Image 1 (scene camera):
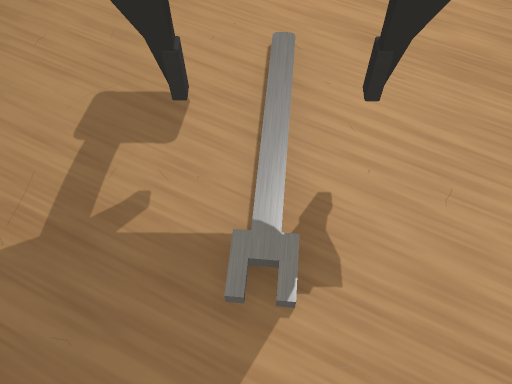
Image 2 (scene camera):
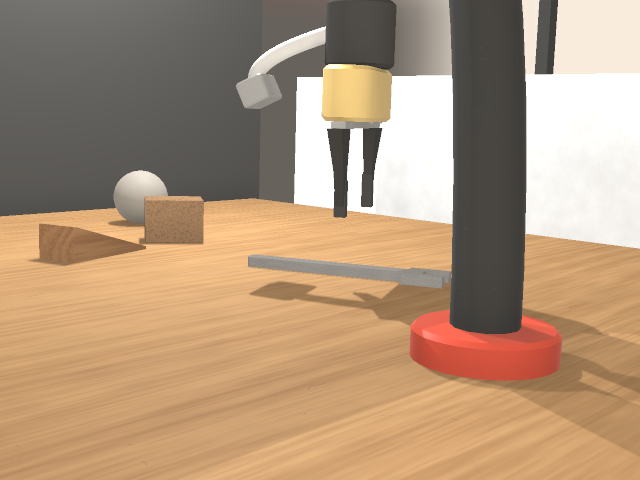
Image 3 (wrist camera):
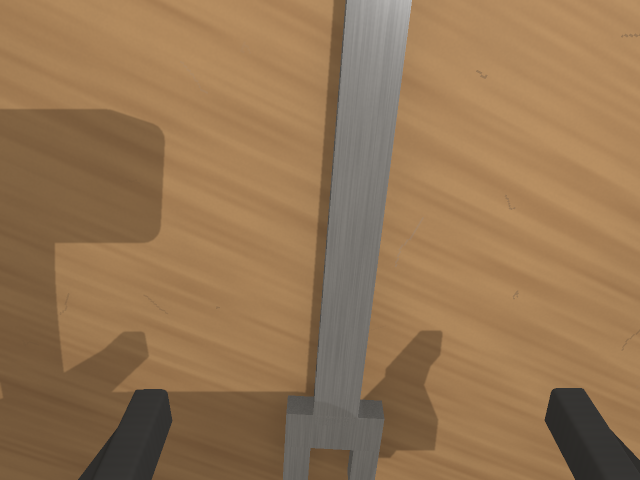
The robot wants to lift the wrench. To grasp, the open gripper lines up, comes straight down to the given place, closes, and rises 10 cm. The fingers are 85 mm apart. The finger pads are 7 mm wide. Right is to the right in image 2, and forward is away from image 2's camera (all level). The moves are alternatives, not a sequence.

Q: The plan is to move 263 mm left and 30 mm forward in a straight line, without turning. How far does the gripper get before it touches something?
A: All the way

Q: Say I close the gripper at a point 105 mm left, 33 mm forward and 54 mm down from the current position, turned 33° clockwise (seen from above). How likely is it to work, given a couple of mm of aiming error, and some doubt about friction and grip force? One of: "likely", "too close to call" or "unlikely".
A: unlikely

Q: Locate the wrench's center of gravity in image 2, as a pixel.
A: [353, 270]
